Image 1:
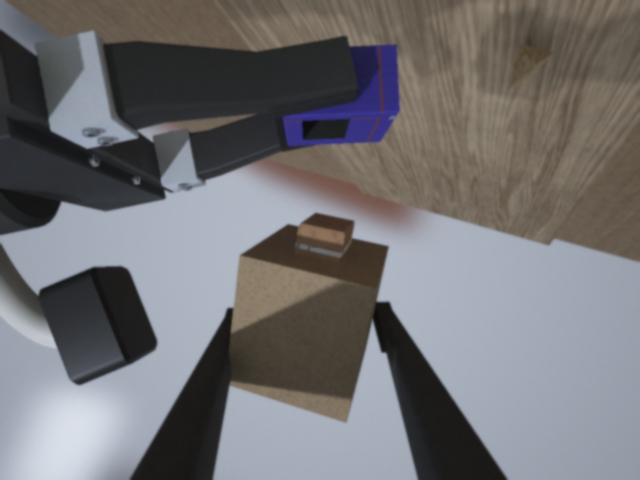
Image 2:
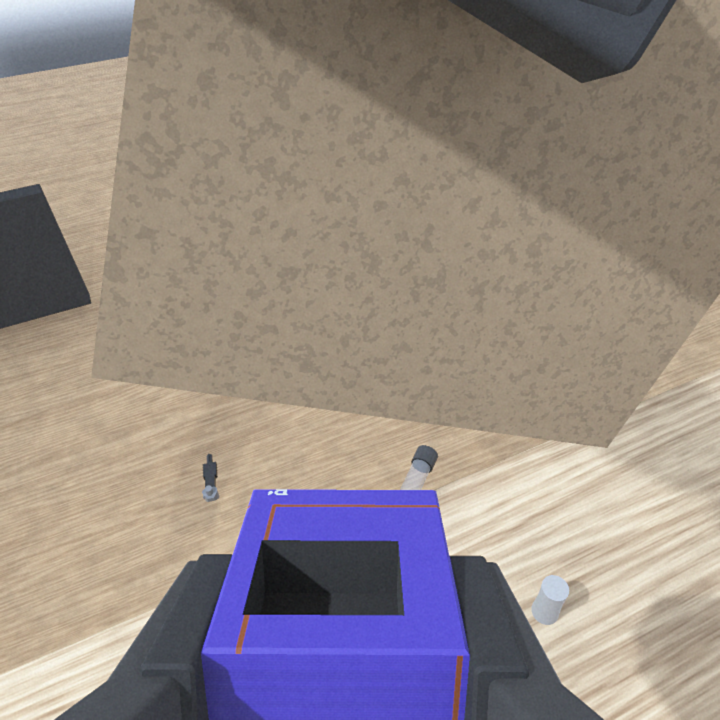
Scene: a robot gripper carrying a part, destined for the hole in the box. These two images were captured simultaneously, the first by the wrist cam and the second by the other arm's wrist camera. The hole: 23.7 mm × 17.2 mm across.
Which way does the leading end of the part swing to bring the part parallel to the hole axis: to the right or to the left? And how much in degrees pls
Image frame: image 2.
18 deg right
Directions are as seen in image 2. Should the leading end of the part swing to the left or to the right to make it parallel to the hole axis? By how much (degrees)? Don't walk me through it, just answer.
18 deg right
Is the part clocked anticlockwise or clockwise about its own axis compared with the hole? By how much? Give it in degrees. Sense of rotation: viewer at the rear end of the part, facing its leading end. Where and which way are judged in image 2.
14 deg anticlockwise
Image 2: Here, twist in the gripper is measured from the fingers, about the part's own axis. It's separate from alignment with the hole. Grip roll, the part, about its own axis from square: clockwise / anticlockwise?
Anticlockwise
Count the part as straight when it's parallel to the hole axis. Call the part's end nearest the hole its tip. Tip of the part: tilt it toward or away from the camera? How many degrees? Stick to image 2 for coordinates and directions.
Toward, 13°
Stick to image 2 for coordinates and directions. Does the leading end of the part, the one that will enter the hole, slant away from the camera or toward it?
away
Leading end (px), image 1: (328, 221)
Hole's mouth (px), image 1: (324, 130)
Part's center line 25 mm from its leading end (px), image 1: (318, 282)
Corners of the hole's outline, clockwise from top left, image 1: (301, 120), (350, 118), (344, 138), (302, 140)
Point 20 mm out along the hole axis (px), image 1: (327, 182)
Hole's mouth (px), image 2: (326, 574)
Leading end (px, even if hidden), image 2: (322, 369)
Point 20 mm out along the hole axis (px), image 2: (324, 464)
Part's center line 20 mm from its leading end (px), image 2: (369, 239)
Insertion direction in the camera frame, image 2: [0.00, 0.94, 0.35]
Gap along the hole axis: 35.0 mm
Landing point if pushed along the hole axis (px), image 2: (327, 574)
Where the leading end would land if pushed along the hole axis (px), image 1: (324, 130)
